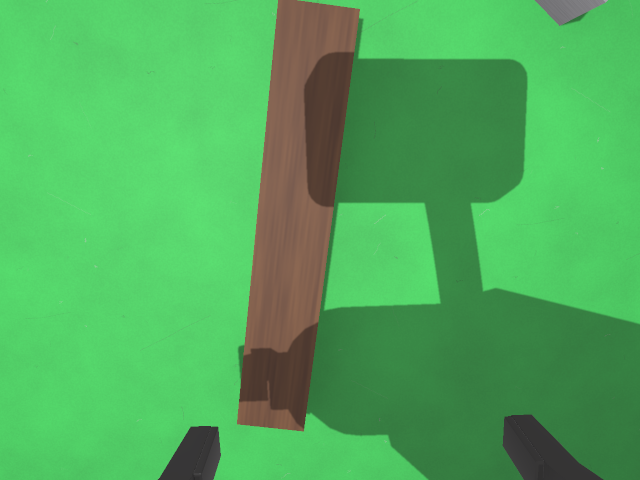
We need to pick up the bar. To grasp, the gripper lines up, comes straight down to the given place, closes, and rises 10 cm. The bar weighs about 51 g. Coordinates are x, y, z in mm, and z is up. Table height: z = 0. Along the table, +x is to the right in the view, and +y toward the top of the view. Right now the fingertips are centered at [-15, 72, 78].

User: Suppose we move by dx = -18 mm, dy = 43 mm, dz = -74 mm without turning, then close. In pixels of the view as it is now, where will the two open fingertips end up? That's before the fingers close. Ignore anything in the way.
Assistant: [211, 240] and [399, 234]

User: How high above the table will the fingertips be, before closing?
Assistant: 3 mm

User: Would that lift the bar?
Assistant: Yes.

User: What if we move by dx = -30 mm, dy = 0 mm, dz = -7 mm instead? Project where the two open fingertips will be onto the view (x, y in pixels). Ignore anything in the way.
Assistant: [128, 425] and [396, 416]

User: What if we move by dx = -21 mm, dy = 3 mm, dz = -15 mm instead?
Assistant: [163, 401] and [418, 392]
